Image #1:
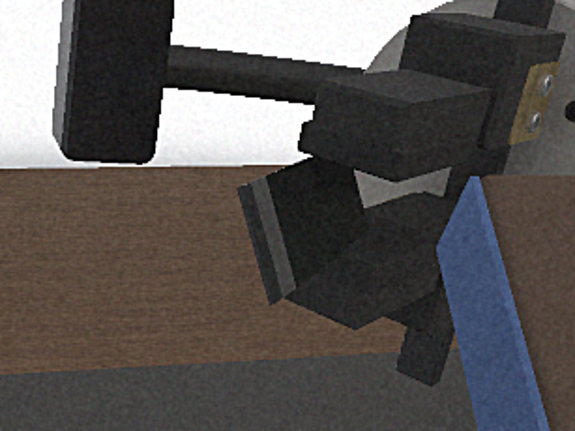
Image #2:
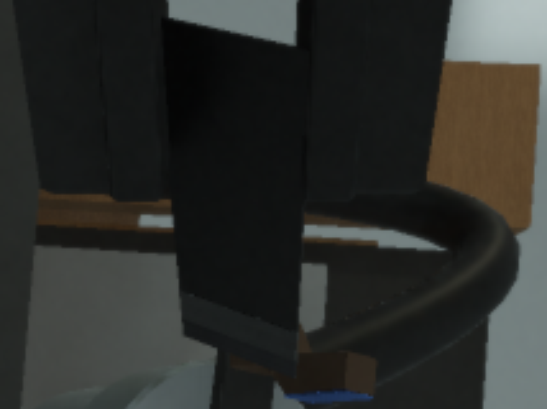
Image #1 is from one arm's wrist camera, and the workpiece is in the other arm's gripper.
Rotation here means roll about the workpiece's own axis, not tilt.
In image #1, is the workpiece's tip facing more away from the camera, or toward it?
Toward
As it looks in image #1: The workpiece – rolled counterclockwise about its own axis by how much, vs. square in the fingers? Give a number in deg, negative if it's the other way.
+29
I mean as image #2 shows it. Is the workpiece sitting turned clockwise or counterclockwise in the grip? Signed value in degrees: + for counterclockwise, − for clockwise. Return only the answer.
-29
